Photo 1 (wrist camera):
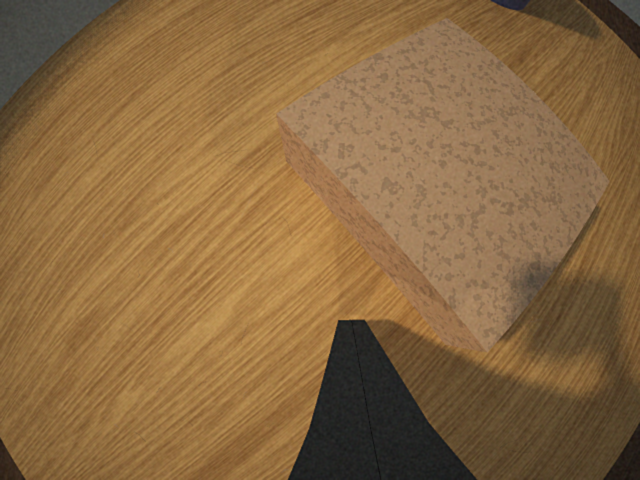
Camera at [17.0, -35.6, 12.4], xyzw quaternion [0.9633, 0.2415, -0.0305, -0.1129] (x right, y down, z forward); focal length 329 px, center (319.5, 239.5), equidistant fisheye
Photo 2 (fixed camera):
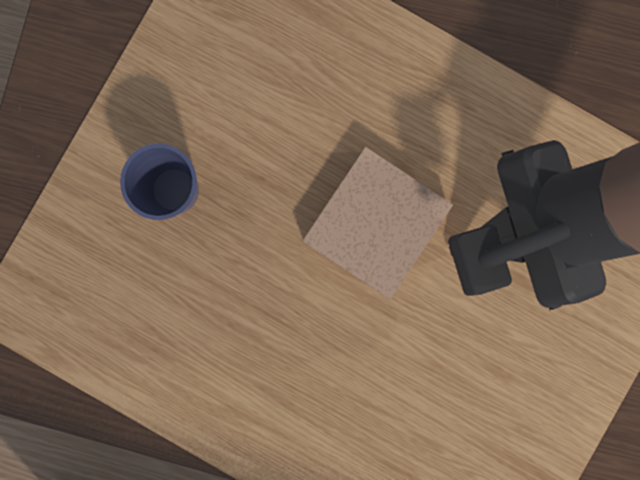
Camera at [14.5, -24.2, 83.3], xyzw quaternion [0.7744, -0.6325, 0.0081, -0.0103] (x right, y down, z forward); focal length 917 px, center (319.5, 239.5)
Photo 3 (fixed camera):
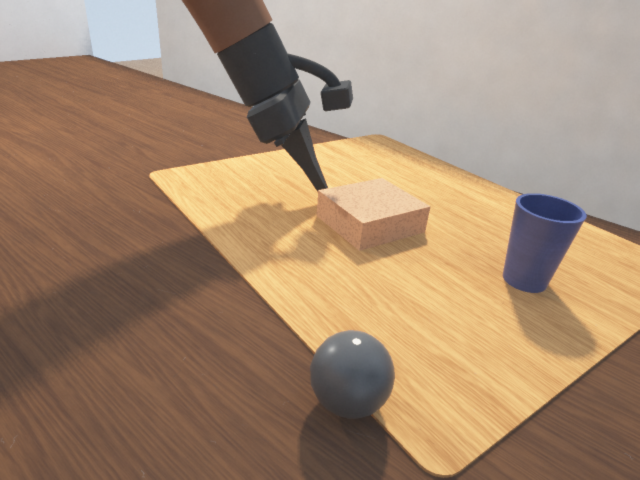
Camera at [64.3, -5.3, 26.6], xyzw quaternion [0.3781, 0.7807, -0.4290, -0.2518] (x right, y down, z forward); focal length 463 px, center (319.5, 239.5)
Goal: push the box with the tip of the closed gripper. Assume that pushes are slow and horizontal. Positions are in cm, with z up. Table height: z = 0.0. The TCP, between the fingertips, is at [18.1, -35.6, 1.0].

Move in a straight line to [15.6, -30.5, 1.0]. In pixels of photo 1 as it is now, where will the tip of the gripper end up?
[351, 176]

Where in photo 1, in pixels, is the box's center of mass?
[457, 165]

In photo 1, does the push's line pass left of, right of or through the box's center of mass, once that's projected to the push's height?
Left of it

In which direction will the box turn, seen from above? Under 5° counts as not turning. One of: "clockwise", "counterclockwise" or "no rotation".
clockwise
